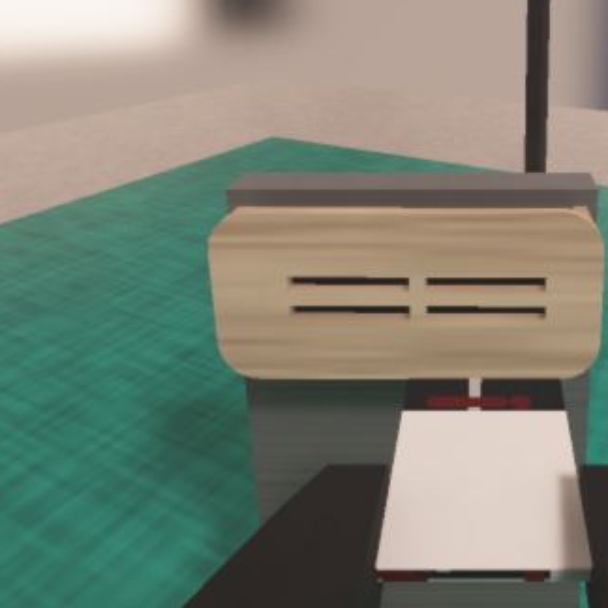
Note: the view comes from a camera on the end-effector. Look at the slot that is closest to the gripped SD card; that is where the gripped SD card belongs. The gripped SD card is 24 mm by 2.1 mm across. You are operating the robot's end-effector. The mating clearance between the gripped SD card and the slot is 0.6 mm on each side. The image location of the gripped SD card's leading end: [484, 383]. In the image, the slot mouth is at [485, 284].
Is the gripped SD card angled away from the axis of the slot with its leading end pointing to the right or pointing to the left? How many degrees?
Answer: 0.1° left
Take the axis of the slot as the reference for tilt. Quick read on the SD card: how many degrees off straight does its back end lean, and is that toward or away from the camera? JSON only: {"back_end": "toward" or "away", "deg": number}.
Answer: {"back_end": "away", "deg": 2.4}
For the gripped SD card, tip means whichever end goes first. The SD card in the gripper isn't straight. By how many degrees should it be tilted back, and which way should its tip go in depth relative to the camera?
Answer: 2.4°, tip away from the camera
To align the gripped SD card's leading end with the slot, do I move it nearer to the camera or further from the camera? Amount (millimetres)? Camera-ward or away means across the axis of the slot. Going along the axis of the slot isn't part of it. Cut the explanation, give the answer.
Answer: 0.1 mm nearer
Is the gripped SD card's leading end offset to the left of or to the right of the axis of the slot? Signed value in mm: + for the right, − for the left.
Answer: -0.3
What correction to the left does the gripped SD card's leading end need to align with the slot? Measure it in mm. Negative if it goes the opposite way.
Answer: -0.3
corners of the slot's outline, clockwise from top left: [425, 277], [546, 277], [546, 291], [425, 291]
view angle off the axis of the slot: 27.9°
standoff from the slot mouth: 32.3 mm
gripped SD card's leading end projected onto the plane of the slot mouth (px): [484, 284]
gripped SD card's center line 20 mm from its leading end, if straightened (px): [483, 481]
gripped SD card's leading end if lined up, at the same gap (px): [485, 382]
